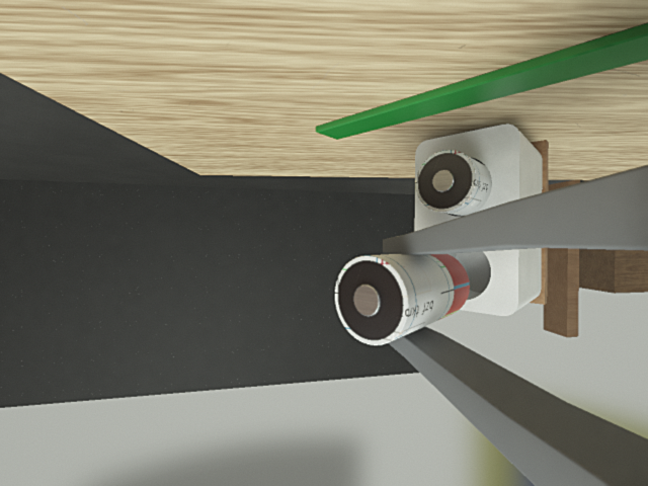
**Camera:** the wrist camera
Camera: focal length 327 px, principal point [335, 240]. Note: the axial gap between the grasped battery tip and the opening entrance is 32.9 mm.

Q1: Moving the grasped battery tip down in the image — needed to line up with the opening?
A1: No
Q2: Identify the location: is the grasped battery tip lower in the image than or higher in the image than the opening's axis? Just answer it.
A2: Lower
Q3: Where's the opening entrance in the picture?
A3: [459, 270]
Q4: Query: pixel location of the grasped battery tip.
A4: [436, 283]
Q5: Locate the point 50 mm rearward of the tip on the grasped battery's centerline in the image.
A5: [383, 296]
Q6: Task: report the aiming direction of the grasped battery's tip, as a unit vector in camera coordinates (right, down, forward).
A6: [0.66, 0.00, 0.75]
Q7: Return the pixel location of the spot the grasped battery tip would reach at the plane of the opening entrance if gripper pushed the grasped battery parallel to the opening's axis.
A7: [460, 278]
